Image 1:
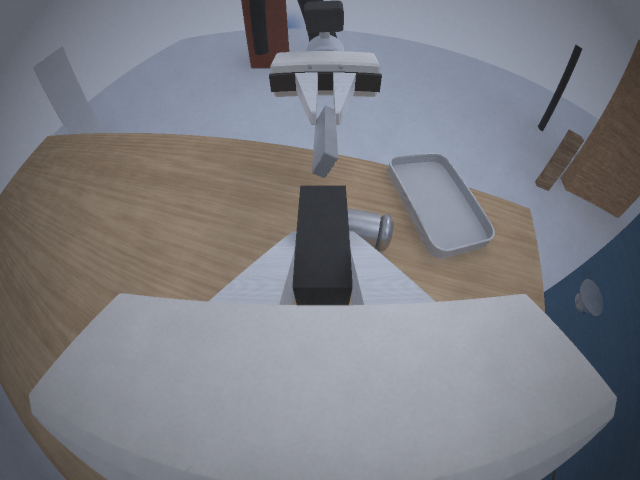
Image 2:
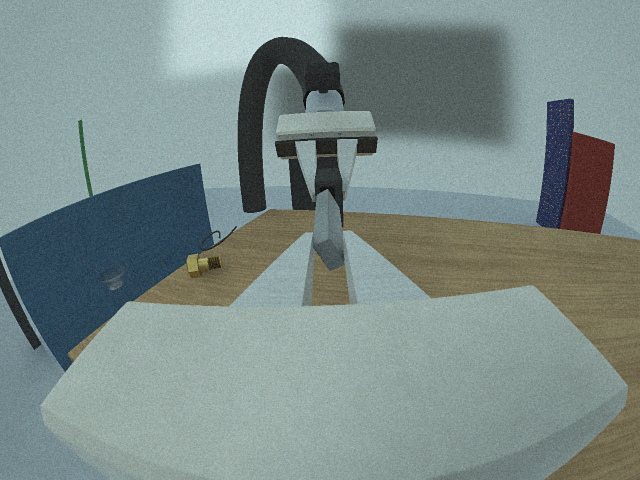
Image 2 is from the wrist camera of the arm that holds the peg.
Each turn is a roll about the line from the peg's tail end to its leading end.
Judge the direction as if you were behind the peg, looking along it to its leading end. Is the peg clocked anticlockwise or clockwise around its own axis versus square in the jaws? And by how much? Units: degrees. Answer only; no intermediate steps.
28 degrees anticlockwise

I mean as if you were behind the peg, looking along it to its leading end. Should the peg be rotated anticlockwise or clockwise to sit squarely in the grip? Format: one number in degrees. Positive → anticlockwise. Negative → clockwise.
-28
